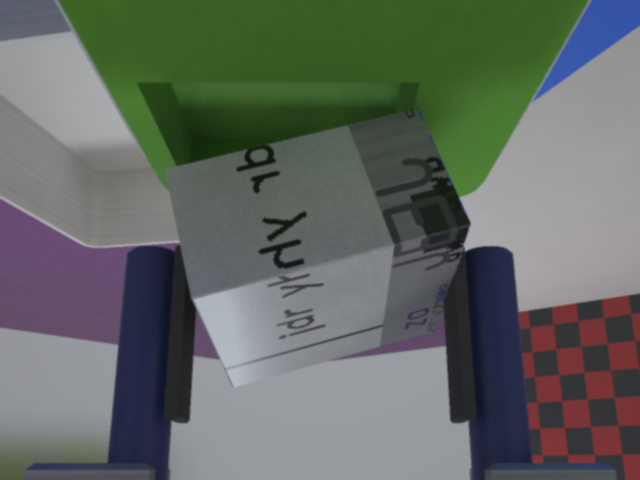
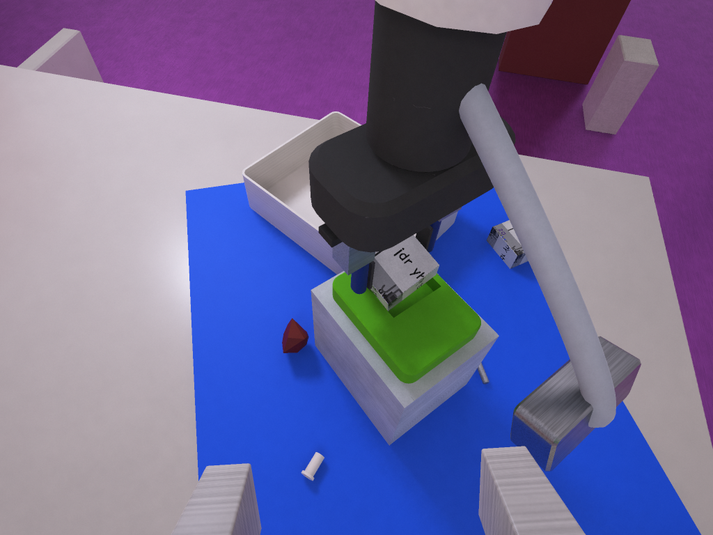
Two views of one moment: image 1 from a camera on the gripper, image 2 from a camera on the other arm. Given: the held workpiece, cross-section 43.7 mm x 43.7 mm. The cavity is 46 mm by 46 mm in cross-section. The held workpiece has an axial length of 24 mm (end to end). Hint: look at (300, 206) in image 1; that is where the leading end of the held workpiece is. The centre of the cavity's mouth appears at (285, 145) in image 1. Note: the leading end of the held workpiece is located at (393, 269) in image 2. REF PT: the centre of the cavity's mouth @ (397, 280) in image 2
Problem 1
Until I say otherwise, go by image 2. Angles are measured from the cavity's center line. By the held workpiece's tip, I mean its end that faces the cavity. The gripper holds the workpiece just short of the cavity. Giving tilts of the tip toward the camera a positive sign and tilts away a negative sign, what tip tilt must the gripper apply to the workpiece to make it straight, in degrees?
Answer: +19.2°
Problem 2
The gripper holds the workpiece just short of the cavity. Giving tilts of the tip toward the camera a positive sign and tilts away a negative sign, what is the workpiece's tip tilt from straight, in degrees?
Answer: -19.2°
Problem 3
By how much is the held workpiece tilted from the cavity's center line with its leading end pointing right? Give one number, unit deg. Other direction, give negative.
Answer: 2.2
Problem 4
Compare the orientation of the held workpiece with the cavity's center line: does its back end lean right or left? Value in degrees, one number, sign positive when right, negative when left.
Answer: -2.2
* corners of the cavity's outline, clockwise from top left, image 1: (136, 82), (420, 82), (391, 191), (188, 191)
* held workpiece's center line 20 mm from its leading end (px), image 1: (329, 296)
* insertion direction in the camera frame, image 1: [0.00, -0.95, 0.32]
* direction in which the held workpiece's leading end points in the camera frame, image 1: [-0.27, -0.84, 0.48]
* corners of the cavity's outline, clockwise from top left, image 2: (354, 273), (401, 246), (441, 286), (393, 317)
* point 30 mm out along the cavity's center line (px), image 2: (403, 256)
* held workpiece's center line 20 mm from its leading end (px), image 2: (393, 261)
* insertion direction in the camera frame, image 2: [-0.04, 0.57, 0.82]
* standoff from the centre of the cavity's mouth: 11.1 mm
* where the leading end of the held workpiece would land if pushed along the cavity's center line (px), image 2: (391, 278)
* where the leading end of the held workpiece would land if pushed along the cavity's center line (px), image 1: (301, 154)
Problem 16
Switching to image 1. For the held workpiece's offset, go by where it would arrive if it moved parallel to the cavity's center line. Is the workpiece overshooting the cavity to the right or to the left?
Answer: right
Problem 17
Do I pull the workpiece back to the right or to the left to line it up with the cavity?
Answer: left
